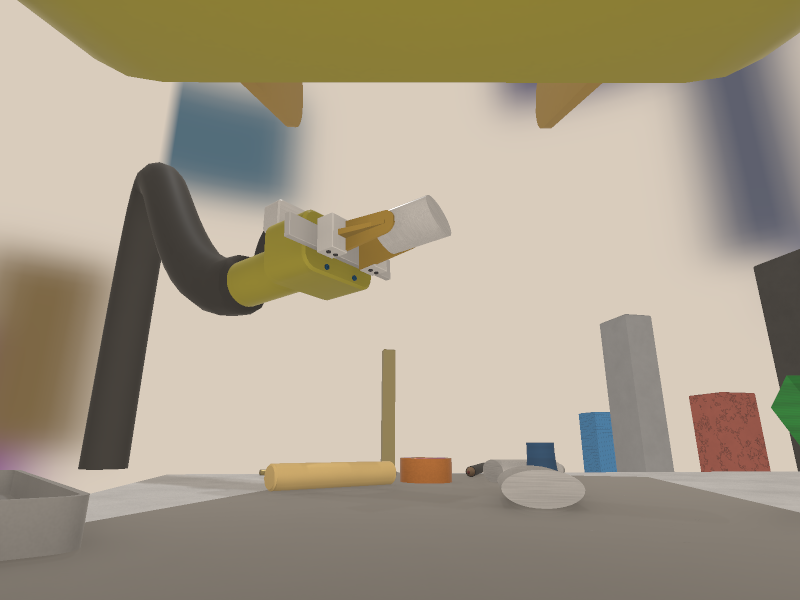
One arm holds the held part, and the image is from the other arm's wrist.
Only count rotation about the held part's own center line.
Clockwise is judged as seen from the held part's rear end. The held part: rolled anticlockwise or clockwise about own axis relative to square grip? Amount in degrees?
anticlockwise, 29.4°
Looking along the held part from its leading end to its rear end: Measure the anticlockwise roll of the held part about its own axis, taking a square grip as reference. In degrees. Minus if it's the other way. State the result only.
-29.4
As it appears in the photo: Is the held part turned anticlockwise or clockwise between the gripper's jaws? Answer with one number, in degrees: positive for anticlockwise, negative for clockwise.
-29.4
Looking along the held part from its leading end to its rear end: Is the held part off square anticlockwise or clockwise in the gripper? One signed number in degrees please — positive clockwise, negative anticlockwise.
29.4
